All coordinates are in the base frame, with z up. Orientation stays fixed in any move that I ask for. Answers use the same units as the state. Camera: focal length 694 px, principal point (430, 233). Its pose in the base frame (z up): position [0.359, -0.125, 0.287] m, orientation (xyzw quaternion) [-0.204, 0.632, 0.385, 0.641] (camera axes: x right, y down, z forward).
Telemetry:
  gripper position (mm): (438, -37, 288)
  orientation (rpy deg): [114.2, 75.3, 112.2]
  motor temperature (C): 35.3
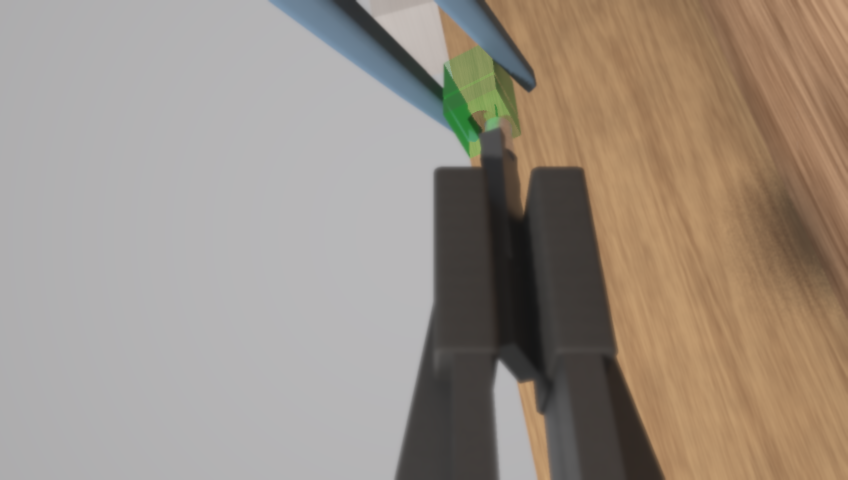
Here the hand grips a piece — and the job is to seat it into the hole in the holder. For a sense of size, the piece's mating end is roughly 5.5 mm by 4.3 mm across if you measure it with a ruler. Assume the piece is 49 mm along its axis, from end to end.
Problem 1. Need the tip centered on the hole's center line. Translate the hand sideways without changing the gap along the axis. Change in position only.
(0, 0, 3)
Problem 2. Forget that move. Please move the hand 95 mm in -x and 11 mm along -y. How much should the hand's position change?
(-95, -11, 0)
